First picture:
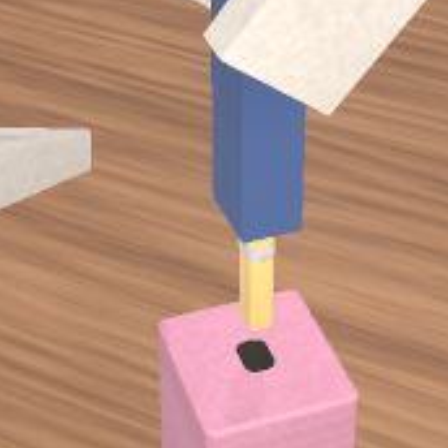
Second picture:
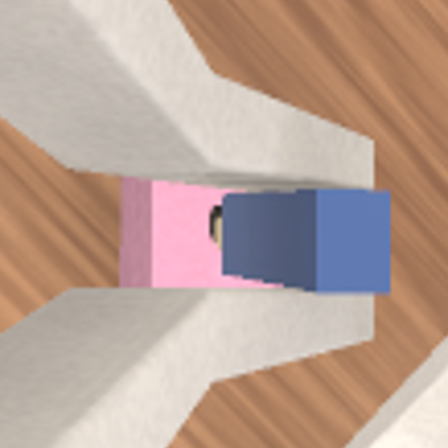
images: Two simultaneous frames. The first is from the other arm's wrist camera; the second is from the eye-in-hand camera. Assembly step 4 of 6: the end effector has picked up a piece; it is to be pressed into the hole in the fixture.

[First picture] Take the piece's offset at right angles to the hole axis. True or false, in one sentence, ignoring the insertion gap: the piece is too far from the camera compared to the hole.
True, it is too far from the camera.
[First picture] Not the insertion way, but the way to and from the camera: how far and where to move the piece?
1 mm closer to the camera
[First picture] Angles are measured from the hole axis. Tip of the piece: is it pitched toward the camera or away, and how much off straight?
Toward, 2°
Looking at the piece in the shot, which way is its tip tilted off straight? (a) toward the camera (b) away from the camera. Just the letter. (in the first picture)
a
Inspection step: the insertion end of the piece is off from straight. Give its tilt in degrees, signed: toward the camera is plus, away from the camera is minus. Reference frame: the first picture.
2°
